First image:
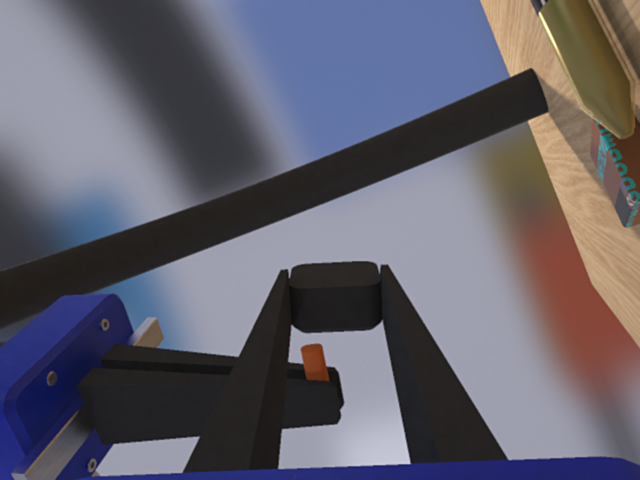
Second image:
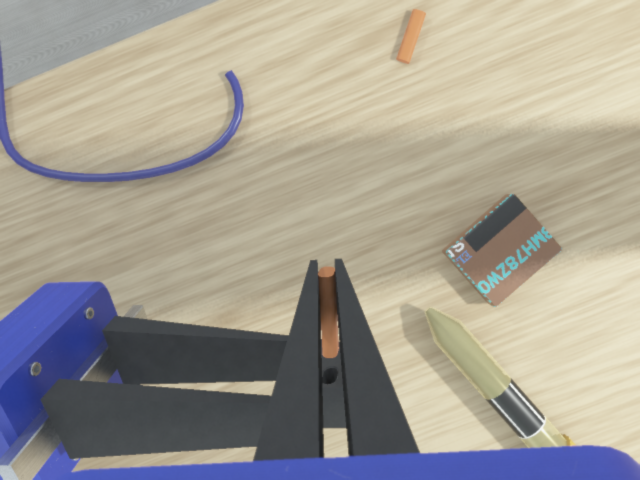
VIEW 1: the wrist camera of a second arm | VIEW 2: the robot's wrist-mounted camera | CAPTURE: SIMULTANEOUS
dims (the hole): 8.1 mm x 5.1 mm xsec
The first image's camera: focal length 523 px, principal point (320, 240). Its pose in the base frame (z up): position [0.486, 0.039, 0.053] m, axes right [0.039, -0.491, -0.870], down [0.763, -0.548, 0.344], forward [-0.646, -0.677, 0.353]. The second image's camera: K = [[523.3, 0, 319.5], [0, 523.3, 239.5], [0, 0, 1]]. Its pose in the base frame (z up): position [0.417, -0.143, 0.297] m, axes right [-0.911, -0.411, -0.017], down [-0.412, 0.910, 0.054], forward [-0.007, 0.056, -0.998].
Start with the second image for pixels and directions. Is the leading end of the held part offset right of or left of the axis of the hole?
Right
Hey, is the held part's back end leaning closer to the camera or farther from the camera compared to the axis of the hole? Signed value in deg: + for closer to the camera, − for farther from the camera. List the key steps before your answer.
If it were straight, the held part would be seen about 53° from end-on
It's seen about 57° from end-on
Its back end leans 57 - 53 = 4° farther from the camera, so its tip points closer to the camera
Final answer: -4
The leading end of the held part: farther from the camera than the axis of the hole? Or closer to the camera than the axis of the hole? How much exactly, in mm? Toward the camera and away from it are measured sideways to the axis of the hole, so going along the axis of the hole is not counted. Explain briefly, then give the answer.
The second image: tip at (330, 351), hole at (329, 374)
The first image: tip at (311, 348), hole at (318, 318)
Let g be the gap along the axis, d the offset away from the second image's camera, and s the offset to the right in the second image
s ≈ 2.2 mm
In the second image it looks 7.0 mm out along the axis: 0.77 g + 0.64 d = 7.0
In the first image it looks -3.1 mm across the axis (right is positive): 0.94 d + 0.35 s = -3.1
Solving: g = 12.5 mm, d = -4.1 mm
Final answer: Closer, 4.1 mm
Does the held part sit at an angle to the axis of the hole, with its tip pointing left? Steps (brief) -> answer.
Tip at (330, 351)
20 mm back along its center line: (327, 295)
If it were straight, that would be at (318, 299)
The difference has a component of 10.2 px right
At about 3.27 px/mm, that's 10.2 / 3.27 = 3.1 mm
Its back end leans asin(3.1 / 20) = 9° that way, so its tip points left
Final answer: Yes
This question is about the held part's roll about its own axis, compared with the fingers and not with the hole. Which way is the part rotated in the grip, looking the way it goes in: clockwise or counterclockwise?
clockwise
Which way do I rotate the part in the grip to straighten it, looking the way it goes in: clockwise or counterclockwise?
counterclockwise
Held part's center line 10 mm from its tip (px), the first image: (316, 371)
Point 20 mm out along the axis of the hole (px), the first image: (322, 371)
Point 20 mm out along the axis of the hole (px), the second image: (317, 326)
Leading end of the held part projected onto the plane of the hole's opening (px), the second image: (338, 381)
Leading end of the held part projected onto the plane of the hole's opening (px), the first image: (309, 314)
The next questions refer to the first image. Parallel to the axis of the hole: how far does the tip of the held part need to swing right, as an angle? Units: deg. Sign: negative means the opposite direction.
6
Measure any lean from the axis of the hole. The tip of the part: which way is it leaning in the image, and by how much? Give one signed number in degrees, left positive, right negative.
6°
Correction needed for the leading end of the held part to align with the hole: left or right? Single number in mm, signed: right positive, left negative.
3.1
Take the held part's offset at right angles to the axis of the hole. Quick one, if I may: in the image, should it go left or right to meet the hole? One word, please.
right
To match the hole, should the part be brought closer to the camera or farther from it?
Closer
